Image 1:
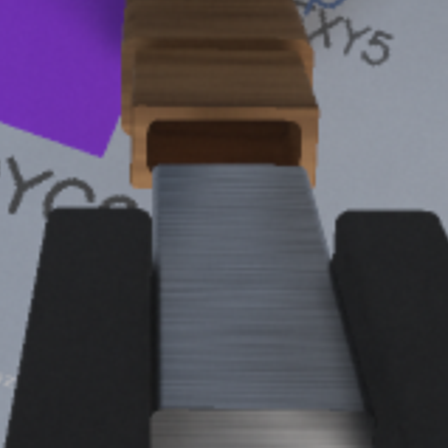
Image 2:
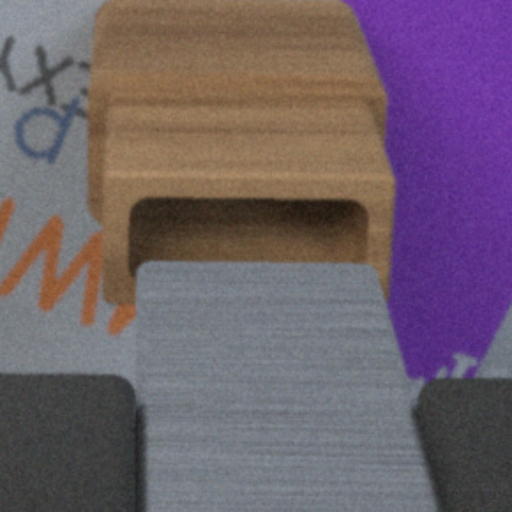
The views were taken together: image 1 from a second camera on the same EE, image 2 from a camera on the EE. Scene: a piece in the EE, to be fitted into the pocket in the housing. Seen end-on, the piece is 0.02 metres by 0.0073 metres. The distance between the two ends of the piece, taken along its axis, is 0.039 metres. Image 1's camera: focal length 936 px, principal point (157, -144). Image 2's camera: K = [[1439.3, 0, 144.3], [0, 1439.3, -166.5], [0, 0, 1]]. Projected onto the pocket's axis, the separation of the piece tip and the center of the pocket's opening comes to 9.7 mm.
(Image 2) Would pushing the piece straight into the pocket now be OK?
Yes. It's lined up and straight, so guide it straight in.
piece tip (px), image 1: (229, 189)
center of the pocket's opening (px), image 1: (224, 148)
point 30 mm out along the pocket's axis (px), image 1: (243, 297)
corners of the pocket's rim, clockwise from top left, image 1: (147, 118), (302, 120), (299, 177), (146, 176)
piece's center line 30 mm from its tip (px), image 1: (252, 367)
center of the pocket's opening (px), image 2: (247, 242)
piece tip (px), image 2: (256, 301)
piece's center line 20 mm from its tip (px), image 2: (277, 462)
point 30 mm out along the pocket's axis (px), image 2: (278, 467)
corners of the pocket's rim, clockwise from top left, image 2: (128, 196), (369, 199), (364, 287), (127, 284)
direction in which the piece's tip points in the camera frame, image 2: [0.00, -0.25, 0.97]
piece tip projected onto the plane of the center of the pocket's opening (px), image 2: (247, 240)
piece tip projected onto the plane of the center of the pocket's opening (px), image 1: (224, 149)
